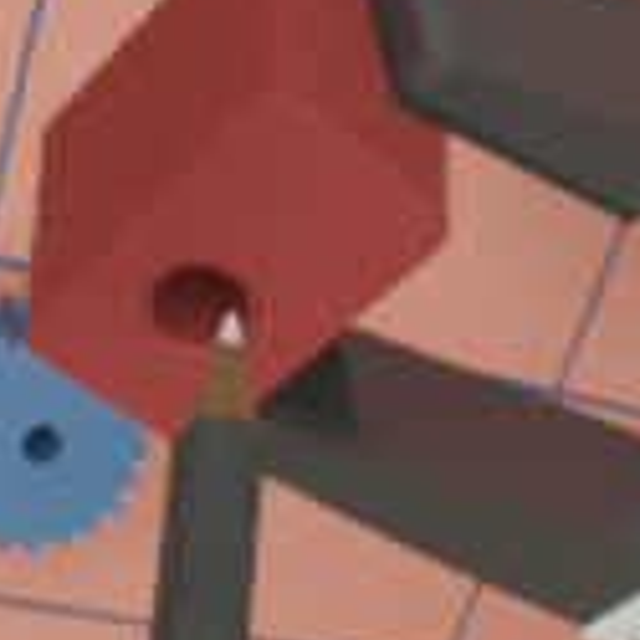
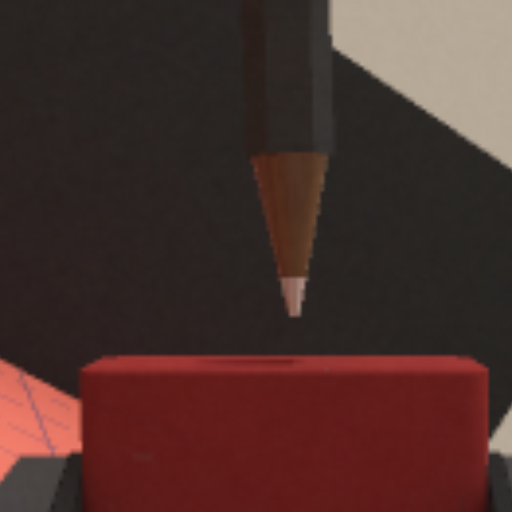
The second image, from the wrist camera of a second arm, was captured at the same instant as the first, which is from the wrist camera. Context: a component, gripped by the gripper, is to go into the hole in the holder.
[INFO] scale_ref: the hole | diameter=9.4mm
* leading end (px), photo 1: (231, 318)
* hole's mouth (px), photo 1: (198, 313)
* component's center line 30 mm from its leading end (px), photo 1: (204, 586)
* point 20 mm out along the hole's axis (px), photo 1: (190, 484)
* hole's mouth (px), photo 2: (244, 362)
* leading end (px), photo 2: (294, 316)
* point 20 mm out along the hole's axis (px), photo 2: (242, 147)
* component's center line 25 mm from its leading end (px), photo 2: (286, 45)
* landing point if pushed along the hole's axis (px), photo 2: (294, 362)
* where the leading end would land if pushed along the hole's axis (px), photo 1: (232, 282)
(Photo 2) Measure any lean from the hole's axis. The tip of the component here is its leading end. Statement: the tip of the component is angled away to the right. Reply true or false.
true
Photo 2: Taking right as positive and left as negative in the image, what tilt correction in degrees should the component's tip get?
-2°
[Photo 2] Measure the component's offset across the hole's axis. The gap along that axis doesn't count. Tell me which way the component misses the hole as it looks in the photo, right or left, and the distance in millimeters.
Right, 5 millimeters
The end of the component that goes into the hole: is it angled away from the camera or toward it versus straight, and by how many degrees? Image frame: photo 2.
Toward the camera, 2°
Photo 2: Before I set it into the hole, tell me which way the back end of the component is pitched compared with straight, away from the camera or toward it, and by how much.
Away from the camera by 2°
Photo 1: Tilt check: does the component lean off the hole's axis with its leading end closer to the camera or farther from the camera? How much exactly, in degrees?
0 degrees
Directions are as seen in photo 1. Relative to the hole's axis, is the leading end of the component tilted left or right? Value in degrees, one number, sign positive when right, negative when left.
+3
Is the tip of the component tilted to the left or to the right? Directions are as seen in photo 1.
The tip is tilted to the right.
